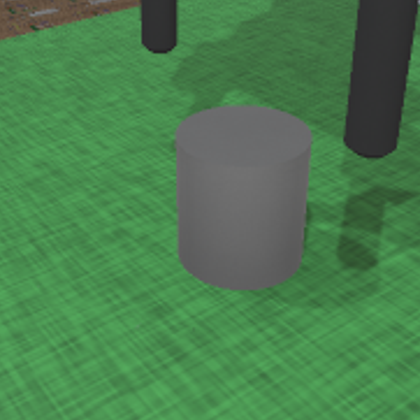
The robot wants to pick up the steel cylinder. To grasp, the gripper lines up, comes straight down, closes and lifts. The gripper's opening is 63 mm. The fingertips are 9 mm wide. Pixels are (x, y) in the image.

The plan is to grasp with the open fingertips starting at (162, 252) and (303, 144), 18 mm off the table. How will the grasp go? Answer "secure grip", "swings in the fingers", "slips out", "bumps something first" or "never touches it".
secure grip
